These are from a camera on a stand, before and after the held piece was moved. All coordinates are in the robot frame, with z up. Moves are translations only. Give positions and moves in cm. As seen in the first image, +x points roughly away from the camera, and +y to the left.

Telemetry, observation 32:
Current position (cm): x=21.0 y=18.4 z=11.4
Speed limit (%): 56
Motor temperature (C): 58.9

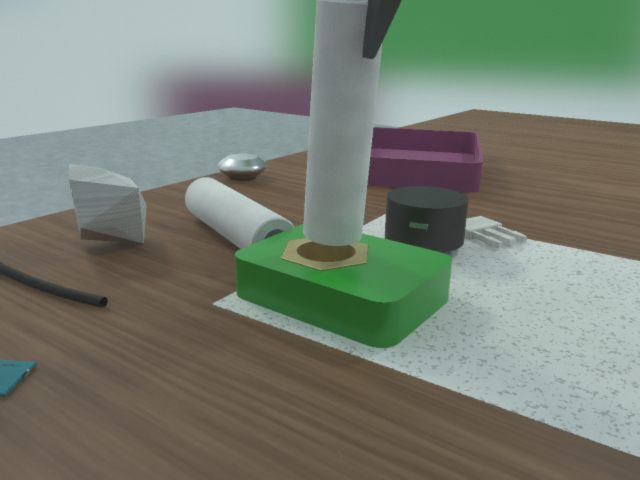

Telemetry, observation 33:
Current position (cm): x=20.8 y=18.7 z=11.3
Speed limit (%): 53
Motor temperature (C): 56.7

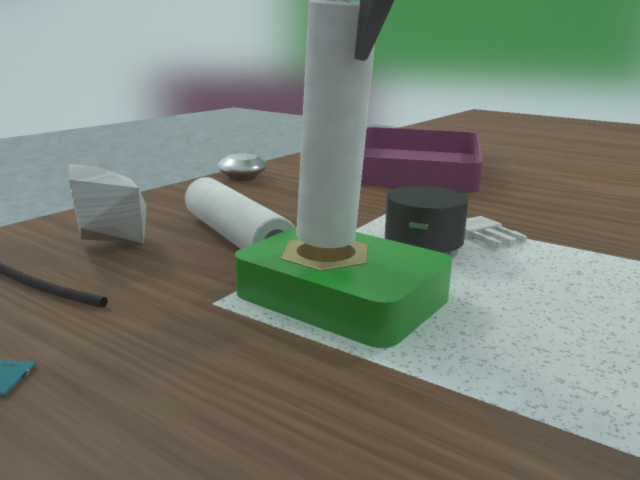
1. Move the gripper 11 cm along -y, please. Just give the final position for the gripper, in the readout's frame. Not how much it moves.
x=20.8 y=7.7 z=11.3
